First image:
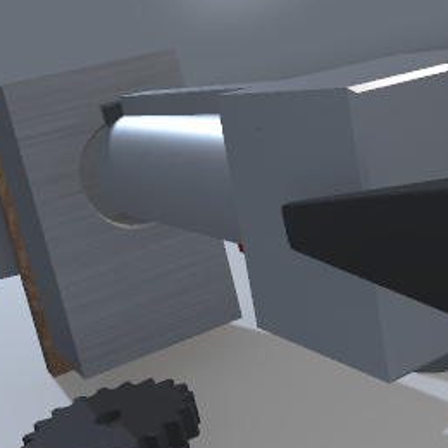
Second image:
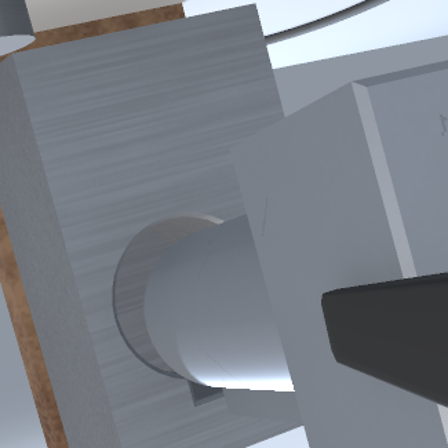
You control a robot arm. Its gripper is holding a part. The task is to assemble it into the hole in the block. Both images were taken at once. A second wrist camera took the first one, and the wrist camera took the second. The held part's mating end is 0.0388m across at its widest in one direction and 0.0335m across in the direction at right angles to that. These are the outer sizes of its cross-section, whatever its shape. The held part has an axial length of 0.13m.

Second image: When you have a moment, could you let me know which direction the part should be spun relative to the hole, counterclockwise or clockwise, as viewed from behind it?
Counterclockwise

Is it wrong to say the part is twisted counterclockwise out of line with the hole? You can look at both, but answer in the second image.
Yes

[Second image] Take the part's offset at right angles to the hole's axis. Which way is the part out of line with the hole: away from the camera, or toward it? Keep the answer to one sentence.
It is out of line away from the camera.

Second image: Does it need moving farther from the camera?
No.

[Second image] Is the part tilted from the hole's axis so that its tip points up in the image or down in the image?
down

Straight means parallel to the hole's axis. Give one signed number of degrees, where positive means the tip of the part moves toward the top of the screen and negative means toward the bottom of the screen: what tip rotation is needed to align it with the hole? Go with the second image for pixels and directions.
3

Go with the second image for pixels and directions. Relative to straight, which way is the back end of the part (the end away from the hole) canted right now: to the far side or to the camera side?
Camera side

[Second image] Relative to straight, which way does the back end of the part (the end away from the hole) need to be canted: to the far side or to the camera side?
Far side

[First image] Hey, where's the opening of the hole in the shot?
(134,172)

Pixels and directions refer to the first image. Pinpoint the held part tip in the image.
(145,164)

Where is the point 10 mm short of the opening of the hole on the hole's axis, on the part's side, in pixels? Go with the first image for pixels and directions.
(144,172)

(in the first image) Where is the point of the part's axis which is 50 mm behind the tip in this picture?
(227,173)

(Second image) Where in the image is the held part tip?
(219,307)

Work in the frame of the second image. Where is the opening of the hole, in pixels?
(191,295)

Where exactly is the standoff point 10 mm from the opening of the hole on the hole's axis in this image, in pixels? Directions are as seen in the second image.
(209,295)

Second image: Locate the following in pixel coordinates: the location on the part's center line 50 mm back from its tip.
(310,294)

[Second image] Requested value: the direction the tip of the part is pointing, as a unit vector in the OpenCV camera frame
[-0.33, 0.08, 0.94]

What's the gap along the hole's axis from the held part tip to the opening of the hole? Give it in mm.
12.9 mm

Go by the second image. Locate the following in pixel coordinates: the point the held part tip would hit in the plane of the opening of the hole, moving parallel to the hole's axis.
(195,307)

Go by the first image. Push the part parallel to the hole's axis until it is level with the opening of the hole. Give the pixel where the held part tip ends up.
(132,164)
